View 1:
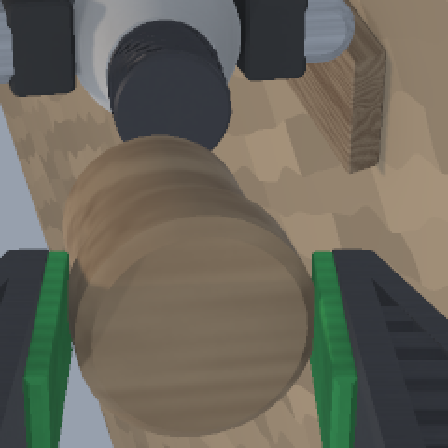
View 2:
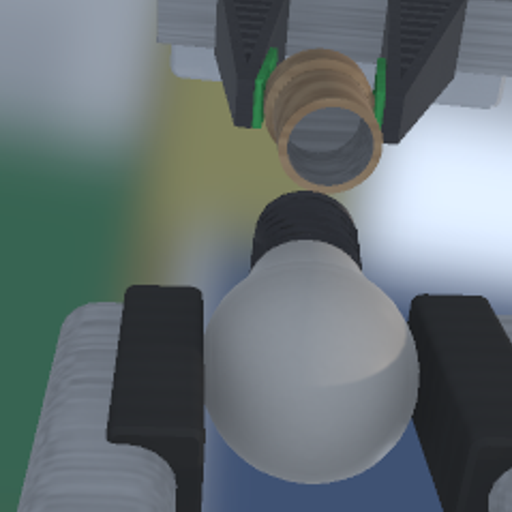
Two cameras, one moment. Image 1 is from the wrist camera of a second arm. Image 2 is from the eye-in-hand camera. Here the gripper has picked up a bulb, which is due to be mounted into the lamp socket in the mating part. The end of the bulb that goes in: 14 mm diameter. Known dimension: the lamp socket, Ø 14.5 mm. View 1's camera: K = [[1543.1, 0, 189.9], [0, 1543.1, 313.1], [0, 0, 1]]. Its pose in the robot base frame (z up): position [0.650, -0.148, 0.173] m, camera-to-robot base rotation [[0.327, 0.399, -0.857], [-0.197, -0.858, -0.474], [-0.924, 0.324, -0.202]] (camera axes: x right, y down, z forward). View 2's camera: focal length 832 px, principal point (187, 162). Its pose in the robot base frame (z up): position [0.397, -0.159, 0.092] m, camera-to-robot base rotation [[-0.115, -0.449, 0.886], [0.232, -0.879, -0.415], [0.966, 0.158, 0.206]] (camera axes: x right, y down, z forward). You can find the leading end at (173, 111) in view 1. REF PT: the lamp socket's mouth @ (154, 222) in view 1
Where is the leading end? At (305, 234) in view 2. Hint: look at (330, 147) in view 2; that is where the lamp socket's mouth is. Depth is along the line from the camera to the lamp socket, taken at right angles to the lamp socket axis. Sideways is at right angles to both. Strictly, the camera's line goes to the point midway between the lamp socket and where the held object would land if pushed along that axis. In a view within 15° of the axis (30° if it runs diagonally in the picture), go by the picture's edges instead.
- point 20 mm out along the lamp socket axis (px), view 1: (124, 148)
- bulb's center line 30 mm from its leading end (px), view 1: (153, 34)
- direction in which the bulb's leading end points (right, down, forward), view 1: [0.09, 0.45, -0.89]
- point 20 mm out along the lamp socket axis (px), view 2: (346, 202)
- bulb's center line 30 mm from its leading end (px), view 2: (307, 376)
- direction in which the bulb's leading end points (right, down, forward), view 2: [0.12, -0.41, 0.90]
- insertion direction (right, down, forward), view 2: [0.04, -0.42, 0.91]
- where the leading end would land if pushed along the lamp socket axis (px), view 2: (288, 144)
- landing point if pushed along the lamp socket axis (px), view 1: (226, 215)
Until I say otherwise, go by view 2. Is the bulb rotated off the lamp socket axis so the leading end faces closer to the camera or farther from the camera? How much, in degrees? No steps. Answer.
farther, 2°
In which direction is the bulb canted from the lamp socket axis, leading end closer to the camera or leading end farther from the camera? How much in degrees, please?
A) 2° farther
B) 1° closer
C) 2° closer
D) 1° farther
A
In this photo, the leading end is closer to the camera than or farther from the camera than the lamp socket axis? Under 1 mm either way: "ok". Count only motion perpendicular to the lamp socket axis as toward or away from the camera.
closer
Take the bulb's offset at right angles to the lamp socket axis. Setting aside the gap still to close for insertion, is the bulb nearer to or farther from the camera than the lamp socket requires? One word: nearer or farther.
nearer
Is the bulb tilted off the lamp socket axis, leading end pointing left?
no
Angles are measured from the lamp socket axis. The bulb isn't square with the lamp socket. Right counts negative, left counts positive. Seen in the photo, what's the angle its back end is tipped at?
5°
